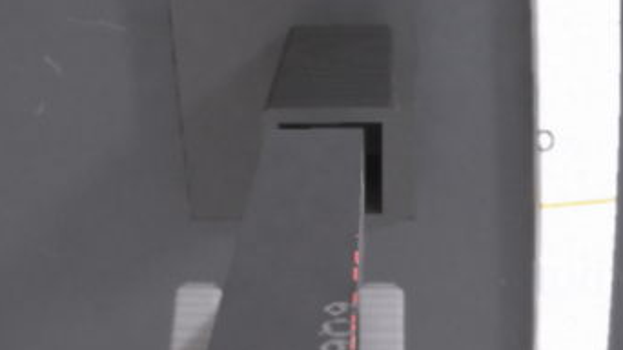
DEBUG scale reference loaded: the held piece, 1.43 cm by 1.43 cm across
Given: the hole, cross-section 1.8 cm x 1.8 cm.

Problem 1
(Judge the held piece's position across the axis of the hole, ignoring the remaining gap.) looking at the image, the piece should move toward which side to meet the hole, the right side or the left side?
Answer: the right side

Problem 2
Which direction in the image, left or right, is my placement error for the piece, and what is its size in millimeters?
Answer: Left, 2.3 mm

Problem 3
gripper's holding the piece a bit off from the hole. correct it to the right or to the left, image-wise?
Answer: to the right

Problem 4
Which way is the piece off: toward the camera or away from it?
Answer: Toward the camera, 7.7 mm.
